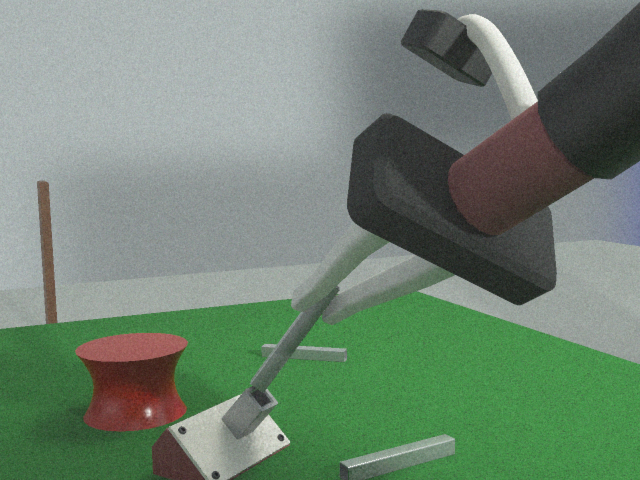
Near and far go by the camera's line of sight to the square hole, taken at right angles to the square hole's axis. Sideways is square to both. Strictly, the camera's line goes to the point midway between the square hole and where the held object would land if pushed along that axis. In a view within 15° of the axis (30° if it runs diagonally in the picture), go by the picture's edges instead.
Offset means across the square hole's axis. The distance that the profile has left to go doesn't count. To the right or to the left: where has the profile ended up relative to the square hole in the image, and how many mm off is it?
To the left, 6 mm

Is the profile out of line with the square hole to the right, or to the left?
left

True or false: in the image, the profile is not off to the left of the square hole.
False

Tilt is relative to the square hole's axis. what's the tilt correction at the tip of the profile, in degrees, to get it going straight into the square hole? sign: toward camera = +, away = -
-21°

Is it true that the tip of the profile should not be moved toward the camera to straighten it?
Yes

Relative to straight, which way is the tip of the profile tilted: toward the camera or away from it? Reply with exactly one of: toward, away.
toward

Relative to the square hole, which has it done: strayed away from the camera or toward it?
away

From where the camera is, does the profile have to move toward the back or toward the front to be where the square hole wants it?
front

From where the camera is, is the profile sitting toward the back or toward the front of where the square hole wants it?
back
